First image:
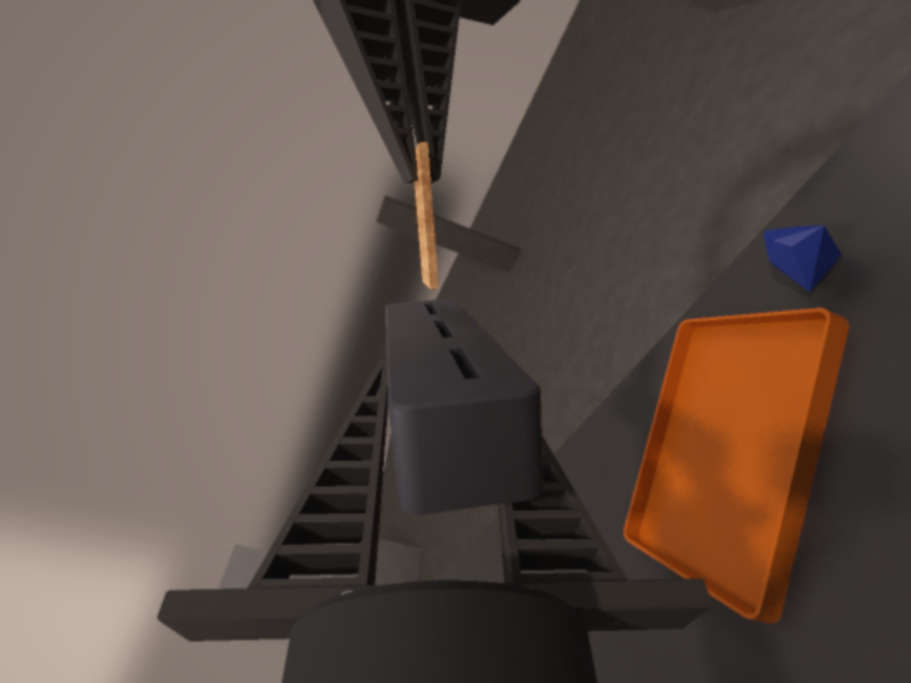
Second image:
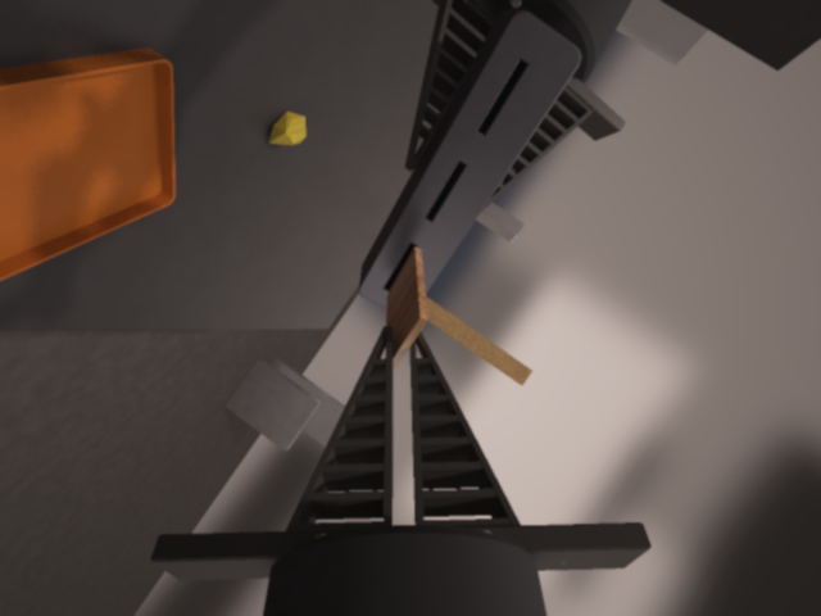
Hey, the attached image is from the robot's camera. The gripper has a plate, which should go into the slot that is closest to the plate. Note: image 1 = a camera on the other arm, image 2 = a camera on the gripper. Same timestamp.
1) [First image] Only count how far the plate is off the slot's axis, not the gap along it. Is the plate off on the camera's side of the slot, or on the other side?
the camera's side
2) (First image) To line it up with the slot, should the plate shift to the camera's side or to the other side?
the other side
